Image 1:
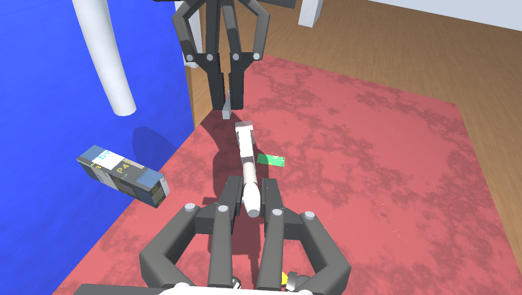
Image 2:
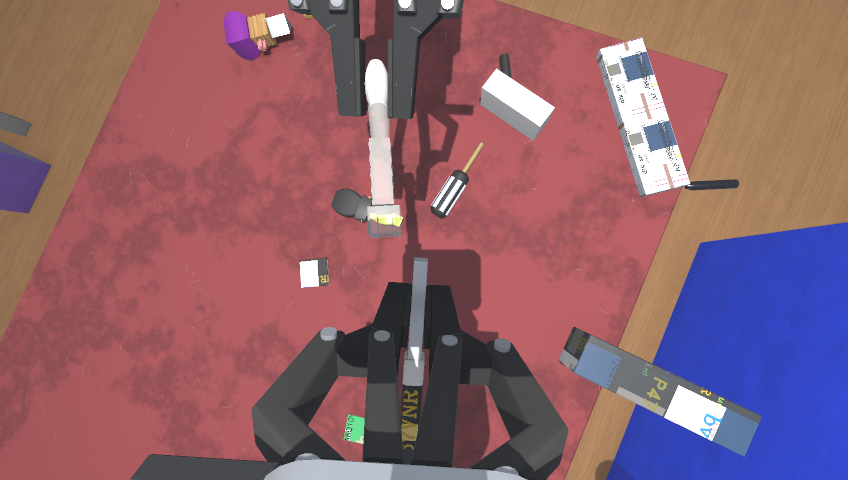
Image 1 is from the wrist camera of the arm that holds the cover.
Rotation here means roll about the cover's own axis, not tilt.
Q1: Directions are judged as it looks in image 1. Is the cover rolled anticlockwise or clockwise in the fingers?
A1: Anticlockwise
